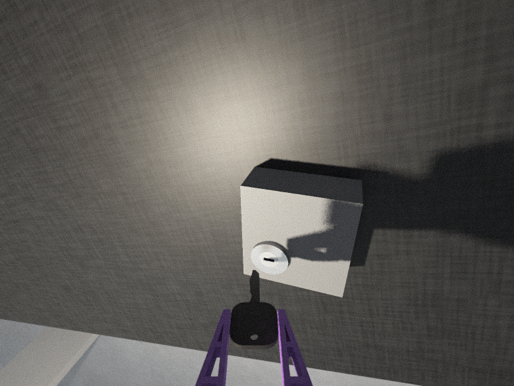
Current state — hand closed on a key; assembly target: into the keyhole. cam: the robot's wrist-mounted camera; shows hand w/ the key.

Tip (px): [254, 271]
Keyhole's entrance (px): [269, 259]
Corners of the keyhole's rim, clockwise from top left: [263, 257], [274, 259], [274, 262], [263, 260]
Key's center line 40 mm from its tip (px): [254, 332]
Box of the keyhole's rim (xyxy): [263, 257, 274, 262]
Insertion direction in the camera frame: [0.30, -0.47, 0.83]
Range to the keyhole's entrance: 17.7 cm
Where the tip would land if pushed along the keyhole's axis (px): [258, 260]
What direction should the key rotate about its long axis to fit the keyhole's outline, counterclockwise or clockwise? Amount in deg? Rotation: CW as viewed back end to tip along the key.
Hard to tell from this view: probably between 11° clockwise and 22° counterclockwise. A closer look or another angle would help.
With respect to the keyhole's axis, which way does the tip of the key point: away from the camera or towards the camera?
Away
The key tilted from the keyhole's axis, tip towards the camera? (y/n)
No
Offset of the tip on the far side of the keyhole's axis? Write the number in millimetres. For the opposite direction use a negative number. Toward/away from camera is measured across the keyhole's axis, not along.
4.4
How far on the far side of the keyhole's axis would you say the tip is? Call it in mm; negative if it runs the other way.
4.4
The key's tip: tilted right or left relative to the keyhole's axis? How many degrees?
Left, 17°
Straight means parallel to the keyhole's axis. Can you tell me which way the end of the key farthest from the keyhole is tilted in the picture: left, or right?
Right
